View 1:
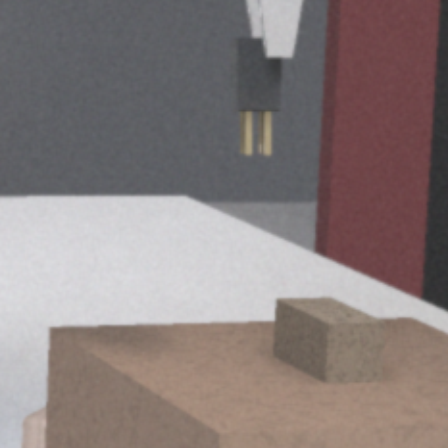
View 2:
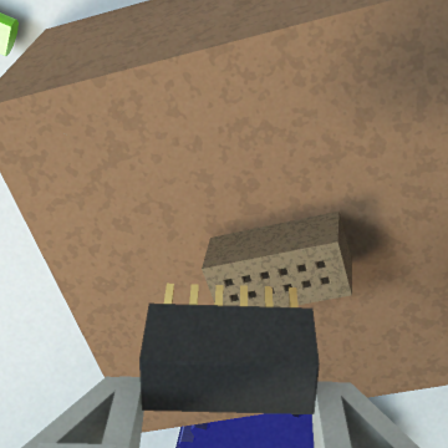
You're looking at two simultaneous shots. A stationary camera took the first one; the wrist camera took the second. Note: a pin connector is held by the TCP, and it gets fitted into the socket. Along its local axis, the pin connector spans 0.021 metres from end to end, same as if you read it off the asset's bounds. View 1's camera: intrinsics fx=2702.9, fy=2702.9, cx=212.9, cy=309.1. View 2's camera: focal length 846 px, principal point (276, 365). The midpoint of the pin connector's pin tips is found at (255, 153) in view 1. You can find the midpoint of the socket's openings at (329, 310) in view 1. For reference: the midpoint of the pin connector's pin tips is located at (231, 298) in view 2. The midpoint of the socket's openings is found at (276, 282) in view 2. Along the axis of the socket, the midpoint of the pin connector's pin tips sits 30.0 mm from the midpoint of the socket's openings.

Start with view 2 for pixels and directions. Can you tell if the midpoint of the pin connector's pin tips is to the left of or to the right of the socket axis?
left
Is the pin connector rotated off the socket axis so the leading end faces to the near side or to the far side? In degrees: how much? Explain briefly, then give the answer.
If it were straight, the pin connector would be seen about 35° from end-on
It's seen about 32° from end-on
Its tail end leans 35 - 32 = 3° to the near side, so its leading end points to the far side
=> far side, 3°
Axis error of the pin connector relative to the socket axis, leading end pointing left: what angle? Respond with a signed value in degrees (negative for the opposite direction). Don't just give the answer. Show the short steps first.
Leading end at (231, 298)
20 mm back along its center line: (229, 383)
If it were straight, that would be at (212, 387)
The difference has a component of 16.0 px right
At about 7.94 px/mm, that's 16.0 / 7.94 = 2.0 mm
Its tail end leans asin(2.0 / 20) = 6° that way, so its leading end points left
=> +6
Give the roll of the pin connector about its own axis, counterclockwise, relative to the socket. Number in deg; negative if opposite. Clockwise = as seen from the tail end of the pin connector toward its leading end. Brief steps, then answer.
Across its leading end, its midline runs from (167, 296) to (295, 300)
Matched to the socket, that would run from (170, 314) to (293, 283)
So it's rolled about 19° clockwise
=> -19
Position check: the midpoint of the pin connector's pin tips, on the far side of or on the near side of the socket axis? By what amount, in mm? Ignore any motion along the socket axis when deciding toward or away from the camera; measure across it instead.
near side, 15.4 mm
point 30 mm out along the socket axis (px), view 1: (338, 153)
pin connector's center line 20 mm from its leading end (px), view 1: (255, 45)
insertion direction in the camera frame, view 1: [-0.05, 0.98, 0.18]
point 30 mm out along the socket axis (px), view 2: (261, 386)
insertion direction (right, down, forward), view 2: [0.08, -0.62, 0.78]
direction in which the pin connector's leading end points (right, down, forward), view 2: [-0.03, -0.59, 0.80]
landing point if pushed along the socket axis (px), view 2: (252, 201)
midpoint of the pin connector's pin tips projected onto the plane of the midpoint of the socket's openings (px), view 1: (247, 311)
